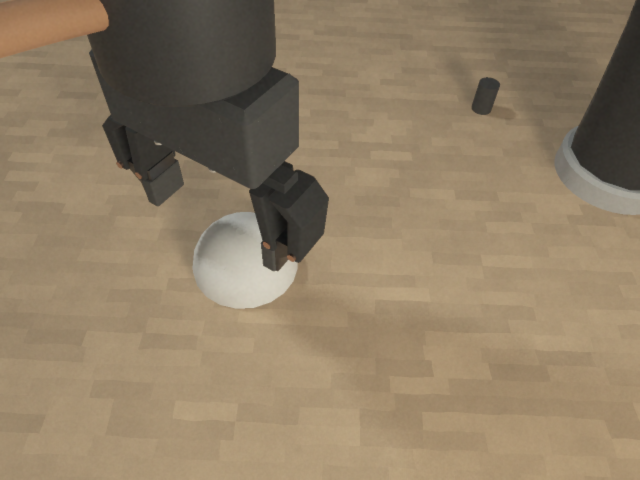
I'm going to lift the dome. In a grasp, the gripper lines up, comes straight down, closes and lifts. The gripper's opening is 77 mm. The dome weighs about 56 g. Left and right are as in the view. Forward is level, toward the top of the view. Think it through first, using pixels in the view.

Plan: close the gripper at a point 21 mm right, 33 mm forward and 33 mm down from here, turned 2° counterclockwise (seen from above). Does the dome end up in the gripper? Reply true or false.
Open fingertips: (218, 196) and (312, 242)
Their height above the table: 23 mm
Way in: clear.
The fingers overlap it by 9 mm from their tips.
They meet a corner or a slope.
That's too steep for friction to hold.
Answer: false
